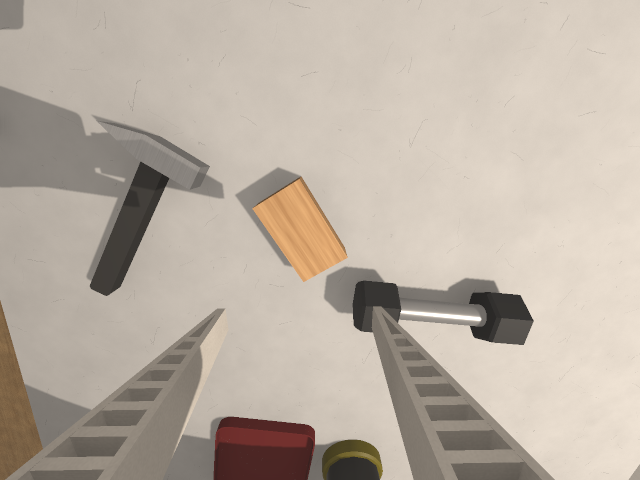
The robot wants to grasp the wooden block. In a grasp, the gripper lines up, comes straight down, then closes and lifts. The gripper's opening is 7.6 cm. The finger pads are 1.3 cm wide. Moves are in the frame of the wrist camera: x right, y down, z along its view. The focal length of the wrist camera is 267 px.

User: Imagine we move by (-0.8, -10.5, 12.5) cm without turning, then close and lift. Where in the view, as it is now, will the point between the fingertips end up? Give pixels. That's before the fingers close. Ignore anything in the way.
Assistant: (301, 175)

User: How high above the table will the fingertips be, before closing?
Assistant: 1.3 cm

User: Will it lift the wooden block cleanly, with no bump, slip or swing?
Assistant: No
